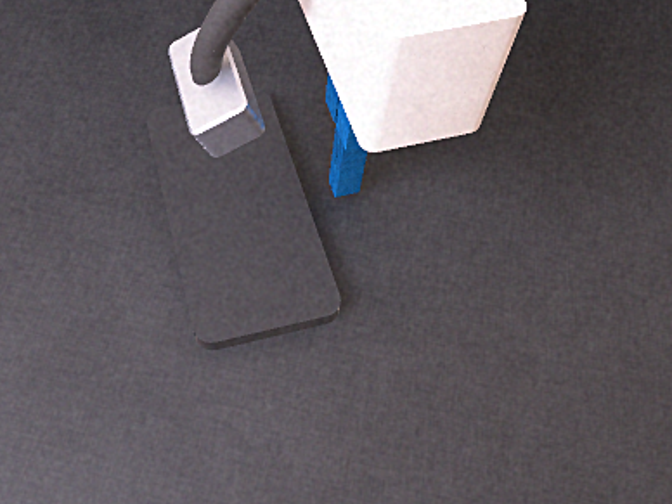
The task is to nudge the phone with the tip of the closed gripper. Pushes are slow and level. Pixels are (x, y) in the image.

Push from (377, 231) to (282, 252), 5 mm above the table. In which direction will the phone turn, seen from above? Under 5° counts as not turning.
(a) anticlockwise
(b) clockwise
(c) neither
b
